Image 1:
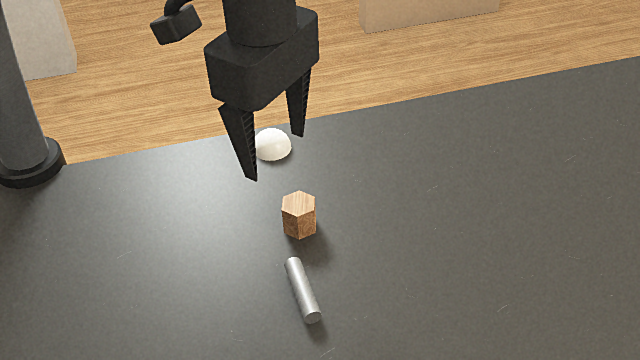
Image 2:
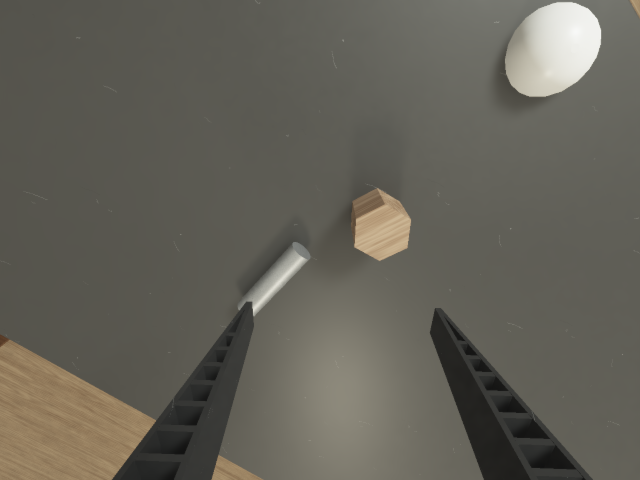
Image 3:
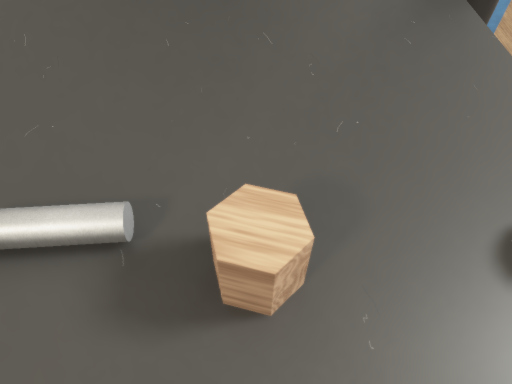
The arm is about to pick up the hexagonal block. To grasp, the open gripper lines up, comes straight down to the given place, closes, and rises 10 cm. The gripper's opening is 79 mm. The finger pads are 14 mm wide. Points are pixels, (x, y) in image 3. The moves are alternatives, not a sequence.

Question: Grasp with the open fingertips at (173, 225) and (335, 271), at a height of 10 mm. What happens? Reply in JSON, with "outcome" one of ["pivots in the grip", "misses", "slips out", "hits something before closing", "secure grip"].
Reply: {"outcome": "secure grip"}

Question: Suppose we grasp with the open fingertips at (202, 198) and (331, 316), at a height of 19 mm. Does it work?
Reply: Yes.

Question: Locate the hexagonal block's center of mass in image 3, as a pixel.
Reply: (258, 250)

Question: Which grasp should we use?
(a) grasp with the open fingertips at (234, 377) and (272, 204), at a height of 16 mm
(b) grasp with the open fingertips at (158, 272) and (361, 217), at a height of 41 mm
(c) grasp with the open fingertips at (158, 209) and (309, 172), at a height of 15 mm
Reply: (a)

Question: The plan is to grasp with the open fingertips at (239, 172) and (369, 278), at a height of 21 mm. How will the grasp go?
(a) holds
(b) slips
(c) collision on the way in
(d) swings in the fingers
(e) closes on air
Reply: b

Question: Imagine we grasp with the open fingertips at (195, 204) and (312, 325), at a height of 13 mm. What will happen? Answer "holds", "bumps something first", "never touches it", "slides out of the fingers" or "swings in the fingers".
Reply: holds

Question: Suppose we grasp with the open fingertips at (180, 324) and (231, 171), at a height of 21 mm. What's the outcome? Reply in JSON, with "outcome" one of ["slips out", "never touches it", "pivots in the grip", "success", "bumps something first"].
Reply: {"outcome": "slips out"}
